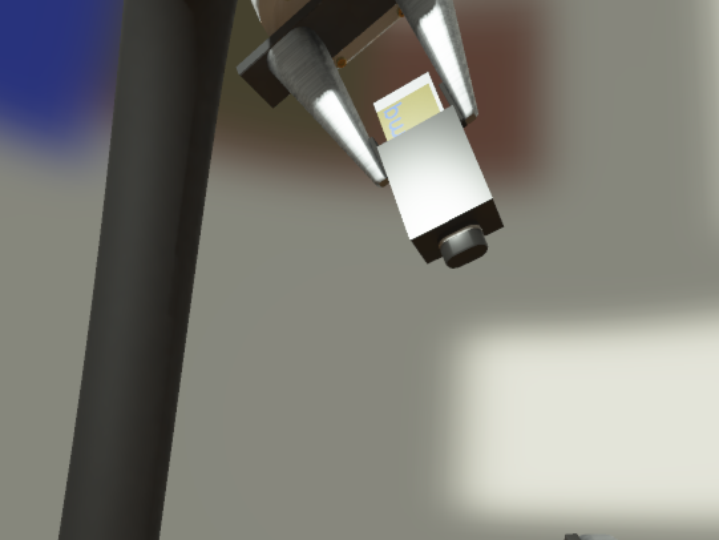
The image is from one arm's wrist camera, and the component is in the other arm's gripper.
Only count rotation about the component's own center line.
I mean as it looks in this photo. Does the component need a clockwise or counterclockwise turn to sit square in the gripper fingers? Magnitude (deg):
counterclockwise, 6 degrees
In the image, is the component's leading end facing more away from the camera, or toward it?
toward
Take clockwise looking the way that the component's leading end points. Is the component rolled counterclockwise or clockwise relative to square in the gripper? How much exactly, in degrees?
counterclockwise, 6 degrees
